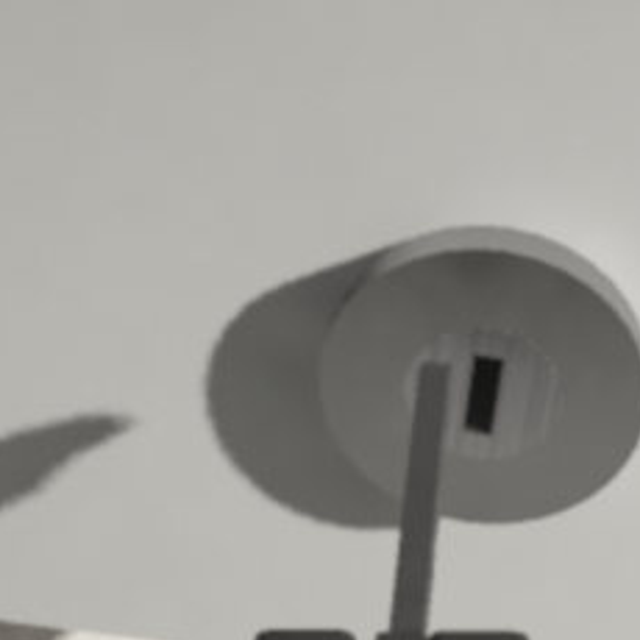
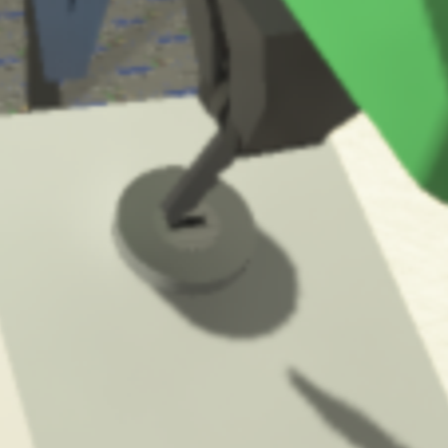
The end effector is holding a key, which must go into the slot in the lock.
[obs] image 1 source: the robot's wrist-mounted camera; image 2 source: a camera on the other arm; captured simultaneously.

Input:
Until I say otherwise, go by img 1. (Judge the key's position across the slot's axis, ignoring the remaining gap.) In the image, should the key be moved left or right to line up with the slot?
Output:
Right
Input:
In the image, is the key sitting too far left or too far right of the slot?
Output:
Left
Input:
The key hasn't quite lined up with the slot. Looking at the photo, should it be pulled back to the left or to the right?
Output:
It should be pulled back to the right.
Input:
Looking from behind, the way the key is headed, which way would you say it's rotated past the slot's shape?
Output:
Counterclockwise.
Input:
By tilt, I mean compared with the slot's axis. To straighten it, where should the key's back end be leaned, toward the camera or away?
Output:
It should be leaned toward the camera.
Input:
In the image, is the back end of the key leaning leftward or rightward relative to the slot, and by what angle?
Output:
Rightward, 3.8°
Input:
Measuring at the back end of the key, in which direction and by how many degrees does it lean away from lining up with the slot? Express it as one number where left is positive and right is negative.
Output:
-3.8°
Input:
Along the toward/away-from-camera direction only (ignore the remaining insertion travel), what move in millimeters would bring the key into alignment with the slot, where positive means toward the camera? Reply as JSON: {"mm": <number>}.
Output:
{"mm": -6.6}
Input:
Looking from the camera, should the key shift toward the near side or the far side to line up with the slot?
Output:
Far side
